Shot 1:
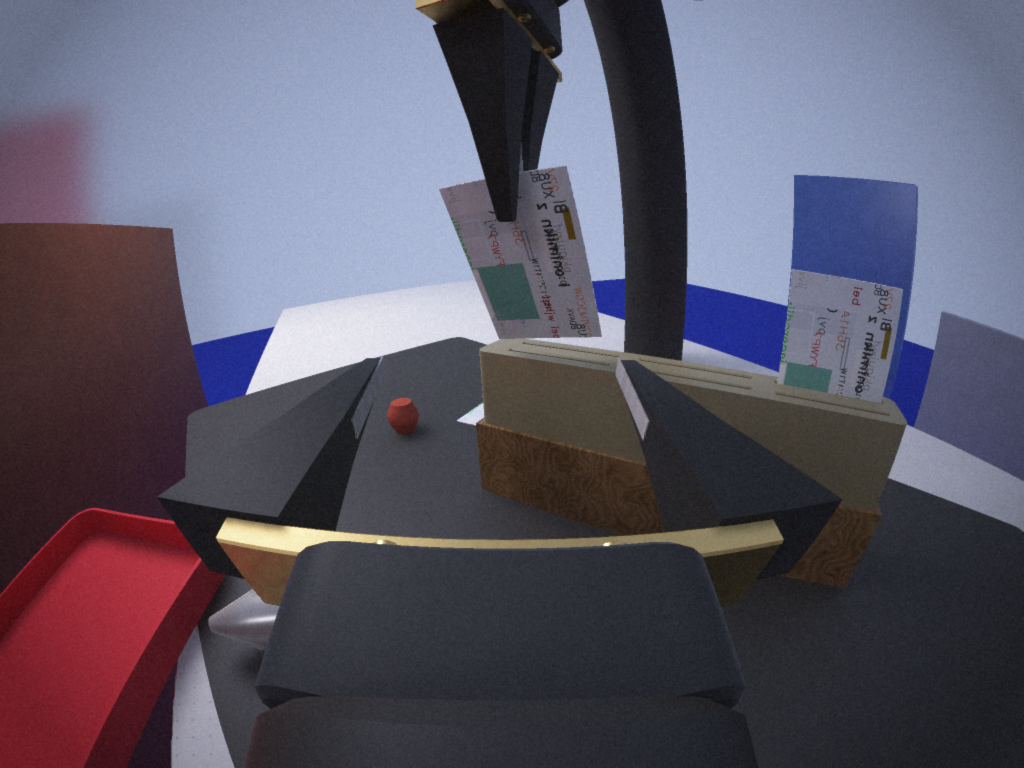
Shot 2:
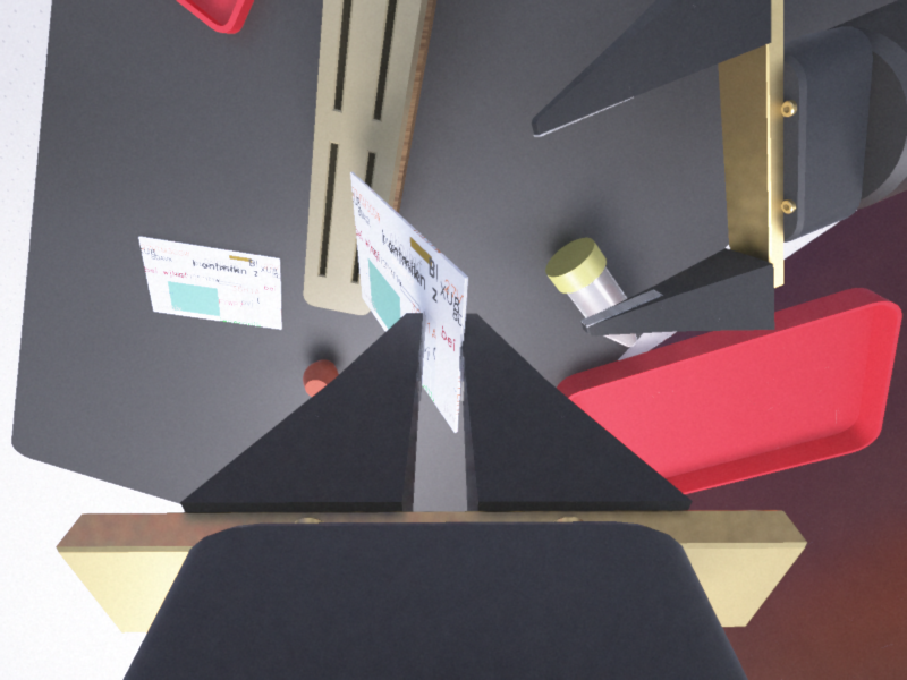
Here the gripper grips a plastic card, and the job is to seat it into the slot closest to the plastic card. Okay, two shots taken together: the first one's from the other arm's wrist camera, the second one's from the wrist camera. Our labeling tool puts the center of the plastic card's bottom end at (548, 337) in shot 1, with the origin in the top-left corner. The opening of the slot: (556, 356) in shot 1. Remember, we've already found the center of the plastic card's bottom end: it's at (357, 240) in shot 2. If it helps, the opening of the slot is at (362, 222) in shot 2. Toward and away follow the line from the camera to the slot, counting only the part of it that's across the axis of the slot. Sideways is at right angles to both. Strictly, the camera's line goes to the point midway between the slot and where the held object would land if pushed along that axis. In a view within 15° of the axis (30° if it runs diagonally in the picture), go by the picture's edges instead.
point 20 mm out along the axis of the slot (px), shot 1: (556, 317)
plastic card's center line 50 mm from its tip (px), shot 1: (523, 252)
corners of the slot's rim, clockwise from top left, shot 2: (368, 152), (375, 154), (357, 282), (351, 281)
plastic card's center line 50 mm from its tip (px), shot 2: (407, 300)
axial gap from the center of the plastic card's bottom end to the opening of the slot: 9.3 mm
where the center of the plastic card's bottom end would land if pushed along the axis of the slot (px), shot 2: (361, 232)
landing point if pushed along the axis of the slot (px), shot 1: (549, 355)
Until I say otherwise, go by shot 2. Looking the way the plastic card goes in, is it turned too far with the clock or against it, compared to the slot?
Against it
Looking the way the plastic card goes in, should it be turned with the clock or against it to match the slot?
With it
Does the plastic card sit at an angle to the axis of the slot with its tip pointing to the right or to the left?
left
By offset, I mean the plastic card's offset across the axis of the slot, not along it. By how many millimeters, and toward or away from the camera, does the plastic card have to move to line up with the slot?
4.1 mm toward the camera.
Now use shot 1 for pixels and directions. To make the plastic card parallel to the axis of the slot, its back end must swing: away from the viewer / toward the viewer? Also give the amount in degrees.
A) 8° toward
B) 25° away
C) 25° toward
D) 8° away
B
